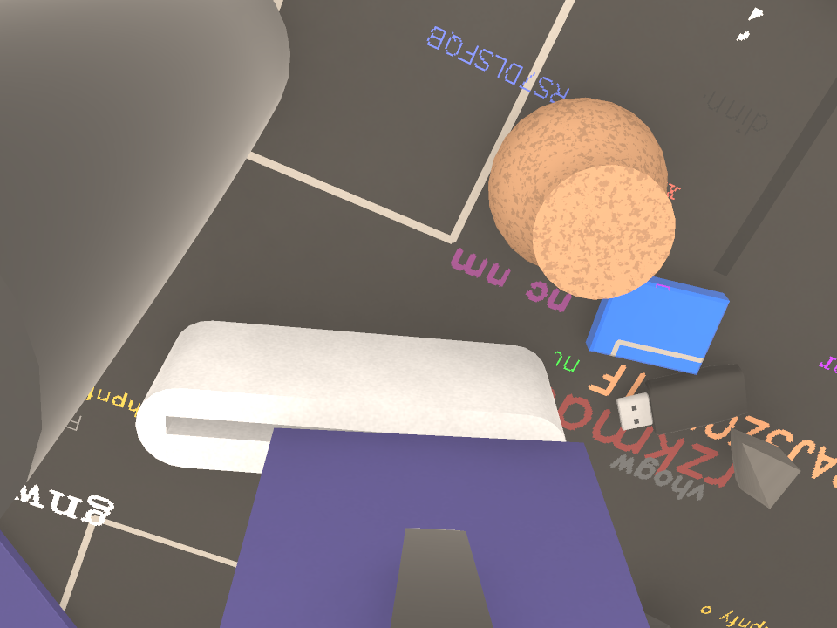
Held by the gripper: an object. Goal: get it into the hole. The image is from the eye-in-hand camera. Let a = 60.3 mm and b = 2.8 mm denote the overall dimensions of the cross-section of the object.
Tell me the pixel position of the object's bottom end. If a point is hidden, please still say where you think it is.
(429, 440)
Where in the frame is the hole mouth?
(325, 437)
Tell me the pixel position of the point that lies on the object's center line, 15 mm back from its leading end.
(431, 485)
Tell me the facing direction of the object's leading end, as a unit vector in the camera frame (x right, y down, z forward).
[-0.01, -0.39, 0.92]
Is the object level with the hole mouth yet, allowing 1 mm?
Yes
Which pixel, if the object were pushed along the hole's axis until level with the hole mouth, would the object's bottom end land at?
(429, 439)
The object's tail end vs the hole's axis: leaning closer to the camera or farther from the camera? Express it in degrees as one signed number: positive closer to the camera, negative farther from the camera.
+2
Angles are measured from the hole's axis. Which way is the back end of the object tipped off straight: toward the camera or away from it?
The back end is tipped toward the camera.
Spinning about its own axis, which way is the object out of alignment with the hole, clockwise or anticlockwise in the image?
It's out anticlockwise.
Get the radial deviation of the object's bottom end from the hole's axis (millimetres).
20.3
